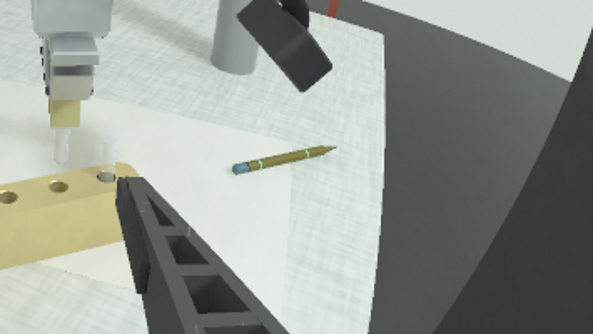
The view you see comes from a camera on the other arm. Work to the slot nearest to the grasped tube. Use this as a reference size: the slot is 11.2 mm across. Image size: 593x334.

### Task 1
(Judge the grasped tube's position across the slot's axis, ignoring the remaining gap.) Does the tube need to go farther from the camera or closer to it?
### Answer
Closer to the camera, by 5.3 mm.
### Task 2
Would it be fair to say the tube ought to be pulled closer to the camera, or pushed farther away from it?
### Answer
pulled
